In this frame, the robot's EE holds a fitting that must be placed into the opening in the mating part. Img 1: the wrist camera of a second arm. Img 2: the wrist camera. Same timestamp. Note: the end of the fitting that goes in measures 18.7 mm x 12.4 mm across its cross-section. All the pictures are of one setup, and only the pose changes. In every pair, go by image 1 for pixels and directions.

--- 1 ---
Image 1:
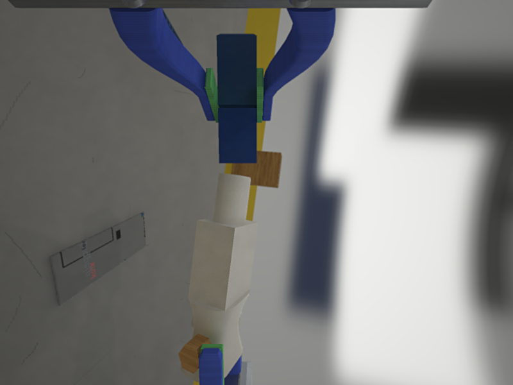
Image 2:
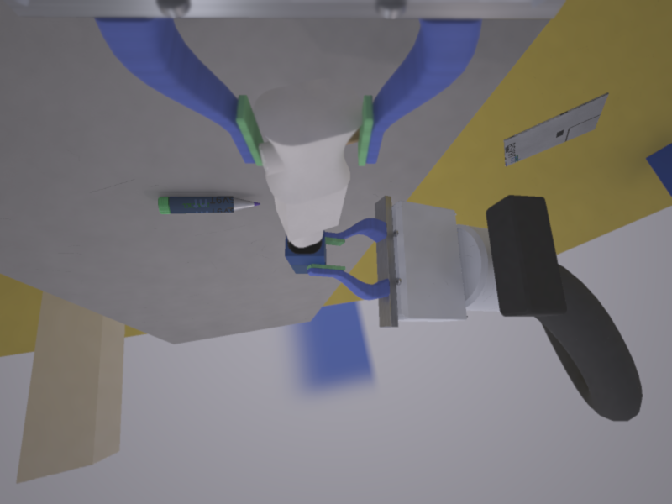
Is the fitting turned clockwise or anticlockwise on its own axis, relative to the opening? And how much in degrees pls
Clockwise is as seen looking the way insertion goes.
23° anticlockwise
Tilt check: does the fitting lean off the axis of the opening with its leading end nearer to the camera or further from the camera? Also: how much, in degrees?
5° further

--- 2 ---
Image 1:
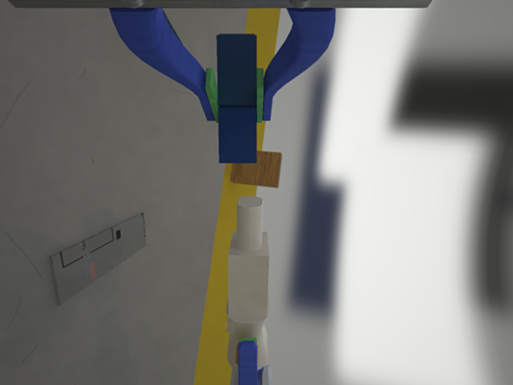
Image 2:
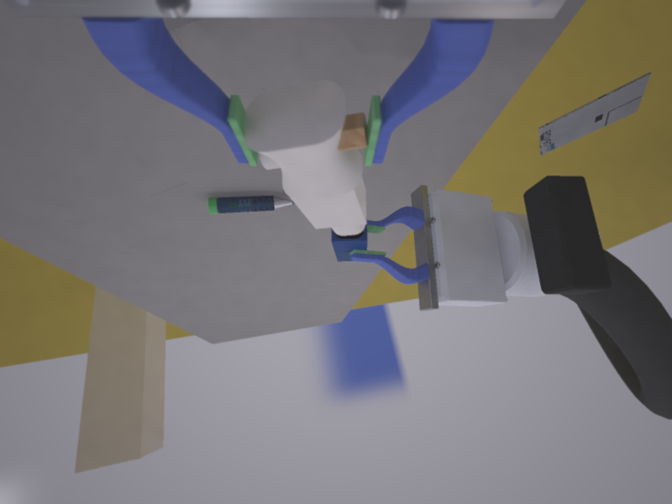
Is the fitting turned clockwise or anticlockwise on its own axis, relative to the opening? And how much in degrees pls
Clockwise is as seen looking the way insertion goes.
0°
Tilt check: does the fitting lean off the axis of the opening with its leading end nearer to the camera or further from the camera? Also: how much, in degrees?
9° nearer
